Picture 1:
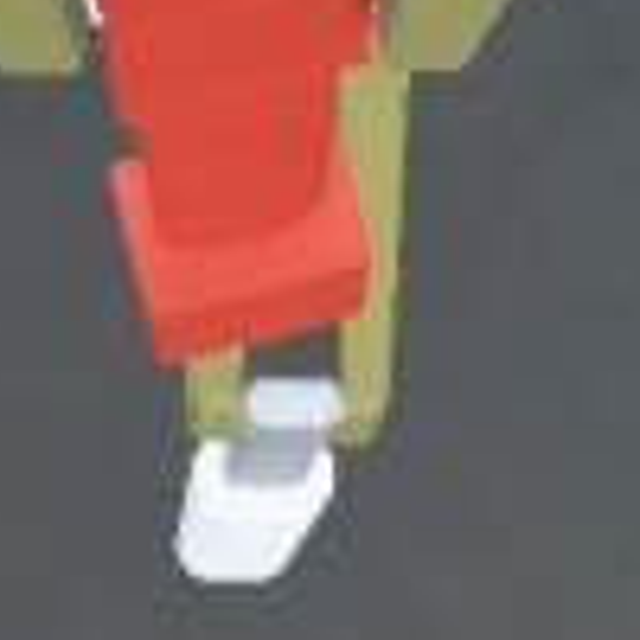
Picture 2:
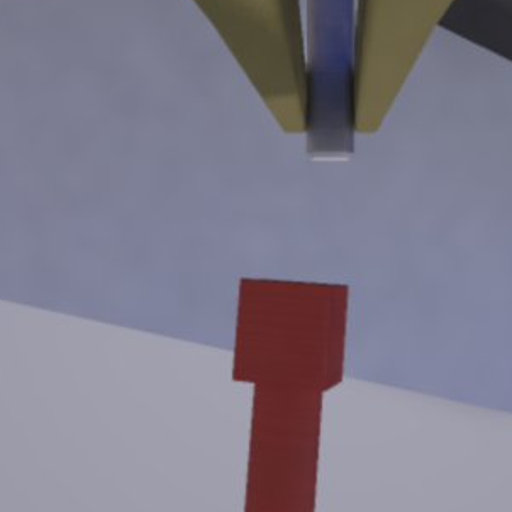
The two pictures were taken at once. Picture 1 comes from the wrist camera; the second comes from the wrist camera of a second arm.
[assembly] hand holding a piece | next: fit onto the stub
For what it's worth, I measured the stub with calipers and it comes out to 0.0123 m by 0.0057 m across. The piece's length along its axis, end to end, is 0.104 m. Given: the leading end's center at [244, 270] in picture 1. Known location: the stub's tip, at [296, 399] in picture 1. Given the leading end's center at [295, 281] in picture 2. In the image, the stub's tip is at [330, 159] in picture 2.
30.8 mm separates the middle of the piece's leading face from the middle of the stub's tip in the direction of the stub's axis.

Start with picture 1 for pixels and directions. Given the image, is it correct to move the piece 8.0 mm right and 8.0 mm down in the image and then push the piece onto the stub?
No. Swing the piece's tail end 3.9 degrees right, pivoting on its leading end. Roll it 14.9 degrees clockwise, as seen from its tail end. Then make that move, and slide it straight on.
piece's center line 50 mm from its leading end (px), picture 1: [237, 126]
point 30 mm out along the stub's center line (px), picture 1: [319, 347]
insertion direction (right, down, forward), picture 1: [-0.06, 0.20, 0.98]
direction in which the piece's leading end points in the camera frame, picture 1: [0.01, 0.21, 0.98]
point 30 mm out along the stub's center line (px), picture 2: [330, 278]
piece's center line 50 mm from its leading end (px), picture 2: [279, 500]
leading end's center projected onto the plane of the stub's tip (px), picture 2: [296, 152]
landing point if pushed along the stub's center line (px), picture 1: [229, 332]
